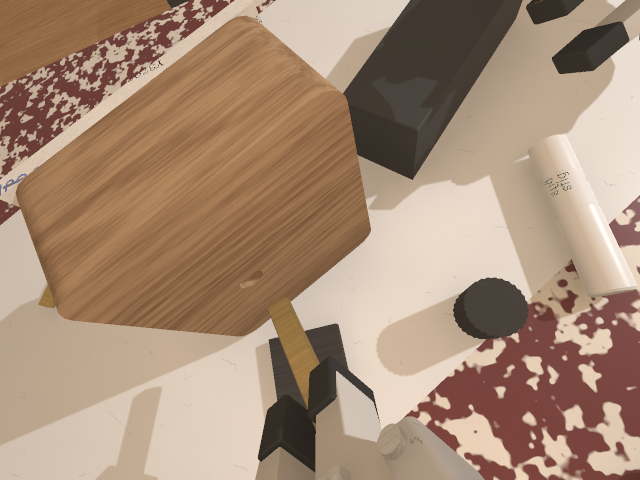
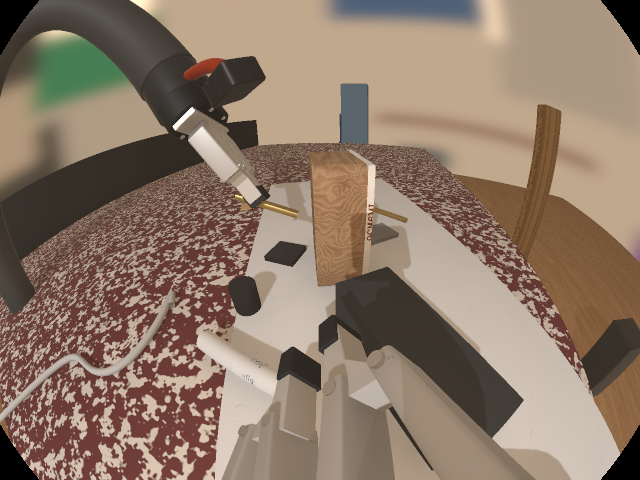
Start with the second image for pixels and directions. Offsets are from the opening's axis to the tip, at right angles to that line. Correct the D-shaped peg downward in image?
No
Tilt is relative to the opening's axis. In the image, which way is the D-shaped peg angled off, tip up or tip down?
Tip down
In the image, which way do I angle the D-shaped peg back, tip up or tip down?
Tip up
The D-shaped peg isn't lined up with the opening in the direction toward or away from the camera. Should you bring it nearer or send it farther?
Farther
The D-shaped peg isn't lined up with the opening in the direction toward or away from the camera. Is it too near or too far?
Too near
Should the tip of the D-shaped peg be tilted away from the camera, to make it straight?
No
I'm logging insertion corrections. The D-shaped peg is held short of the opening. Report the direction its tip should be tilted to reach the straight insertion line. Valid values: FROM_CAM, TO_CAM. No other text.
TO_CAM
